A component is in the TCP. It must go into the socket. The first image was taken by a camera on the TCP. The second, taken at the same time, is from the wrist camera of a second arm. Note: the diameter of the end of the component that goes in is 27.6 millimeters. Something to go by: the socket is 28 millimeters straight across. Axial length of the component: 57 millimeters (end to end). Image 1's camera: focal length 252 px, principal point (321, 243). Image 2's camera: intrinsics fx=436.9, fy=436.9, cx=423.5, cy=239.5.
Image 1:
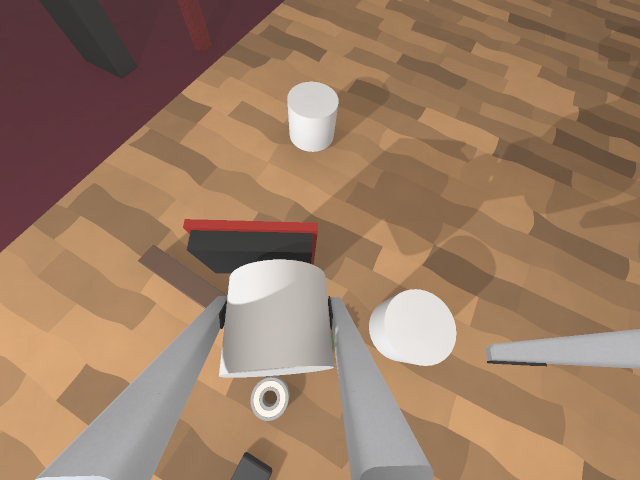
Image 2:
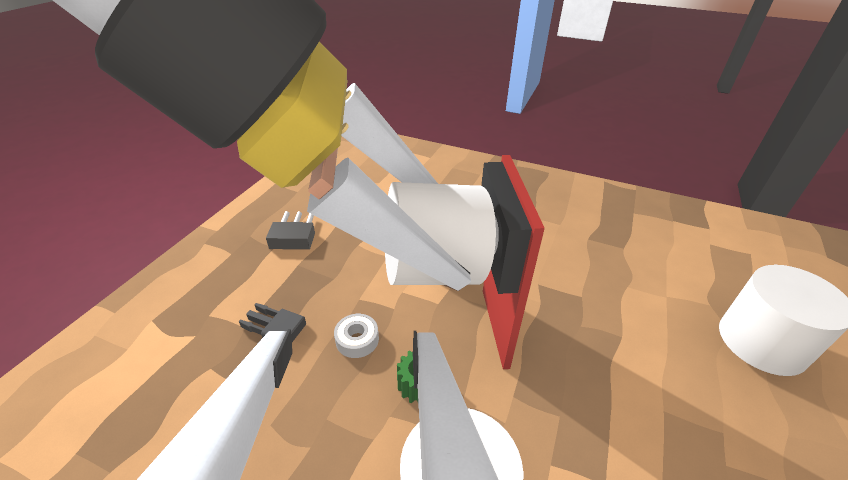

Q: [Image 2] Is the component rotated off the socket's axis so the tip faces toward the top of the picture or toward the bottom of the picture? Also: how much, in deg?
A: 4° down
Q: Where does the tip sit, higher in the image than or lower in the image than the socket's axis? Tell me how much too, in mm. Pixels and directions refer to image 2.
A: 1.5 mm higher
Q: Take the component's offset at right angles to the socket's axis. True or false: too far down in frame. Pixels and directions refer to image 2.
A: False
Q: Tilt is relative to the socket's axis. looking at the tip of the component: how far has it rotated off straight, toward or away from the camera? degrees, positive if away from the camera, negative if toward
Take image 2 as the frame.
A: +8°
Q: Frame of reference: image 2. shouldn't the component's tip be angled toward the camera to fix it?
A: yes
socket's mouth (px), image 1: (279, 263)
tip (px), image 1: (279, 268)
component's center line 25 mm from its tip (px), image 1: (278, 309)
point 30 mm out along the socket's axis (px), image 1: (276, 312)
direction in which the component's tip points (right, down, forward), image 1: [-0.08, -0.87, 0.49]
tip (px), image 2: (489, 235)
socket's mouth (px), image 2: (496, 237)
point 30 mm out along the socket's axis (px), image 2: (444, 240)
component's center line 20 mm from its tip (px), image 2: (456, 234)
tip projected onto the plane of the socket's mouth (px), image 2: (496, 235)
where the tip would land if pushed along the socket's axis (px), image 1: (279, 262)
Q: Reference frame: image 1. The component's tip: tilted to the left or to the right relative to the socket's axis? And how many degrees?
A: 3° left
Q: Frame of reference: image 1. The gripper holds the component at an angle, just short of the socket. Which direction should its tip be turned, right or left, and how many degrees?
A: Right, 3 degrees
